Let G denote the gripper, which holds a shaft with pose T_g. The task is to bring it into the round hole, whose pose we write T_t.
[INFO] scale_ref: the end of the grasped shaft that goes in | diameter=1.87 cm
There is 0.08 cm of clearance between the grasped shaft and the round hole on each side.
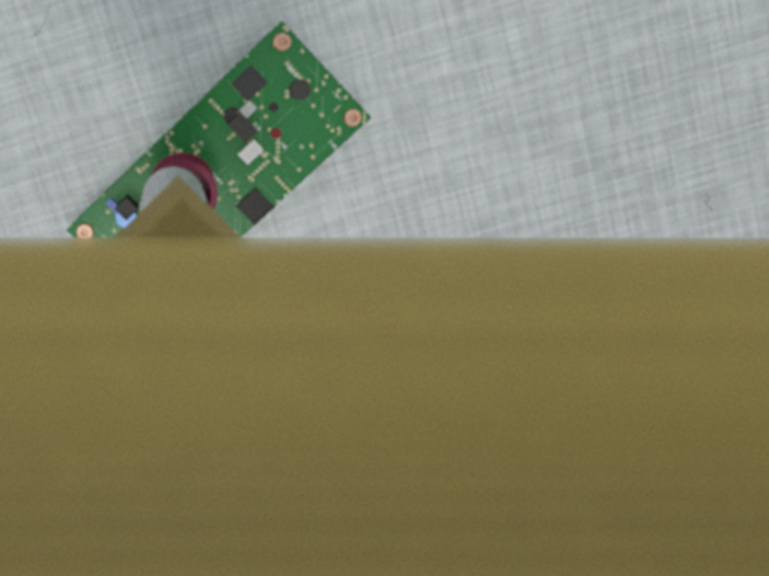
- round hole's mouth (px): (182, 194)
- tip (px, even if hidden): (173, 196)
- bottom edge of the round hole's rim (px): (182, 222)
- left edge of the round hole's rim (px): (153, 194)
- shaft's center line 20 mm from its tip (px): (174, 214)
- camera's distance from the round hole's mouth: 18.0 cm
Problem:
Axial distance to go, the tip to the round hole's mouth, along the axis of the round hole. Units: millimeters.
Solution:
Can't tell exactly when looking along the axis: roughly 15 to 34 mm. A look from the side would settle it.
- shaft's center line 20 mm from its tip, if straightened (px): (171, 214)
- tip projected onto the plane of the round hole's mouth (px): (174, 181)
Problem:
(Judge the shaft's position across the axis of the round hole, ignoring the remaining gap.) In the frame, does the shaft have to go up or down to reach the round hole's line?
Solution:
It has to go down in the frame.
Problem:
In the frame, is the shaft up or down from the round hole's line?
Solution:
It's up from the line in the frame.
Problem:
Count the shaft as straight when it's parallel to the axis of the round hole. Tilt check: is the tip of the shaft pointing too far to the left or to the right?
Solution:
left
